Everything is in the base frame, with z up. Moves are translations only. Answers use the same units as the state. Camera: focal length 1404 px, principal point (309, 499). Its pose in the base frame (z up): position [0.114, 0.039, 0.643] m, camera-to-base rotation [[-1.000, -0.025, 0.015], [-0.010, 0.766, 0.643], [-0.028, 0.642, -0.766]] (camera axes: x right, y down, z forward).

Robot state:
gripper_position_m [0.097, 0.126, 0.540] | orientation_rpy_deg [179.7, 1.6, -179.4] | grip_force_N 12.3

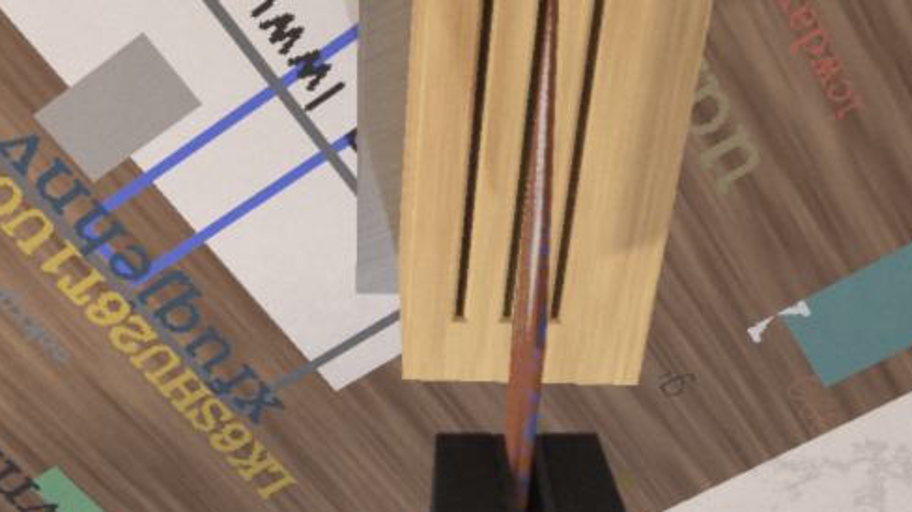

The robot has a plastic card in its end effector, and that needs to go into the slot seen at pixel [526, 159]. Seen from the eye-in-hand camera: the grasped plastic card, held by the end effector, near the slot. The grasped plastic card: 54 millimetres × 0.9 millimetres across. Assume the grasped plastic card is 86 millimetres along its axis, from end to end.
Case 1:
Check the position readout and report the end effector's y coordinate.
0.126 m
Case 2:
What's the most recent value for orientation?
[179.7, 1.6, -179.4]
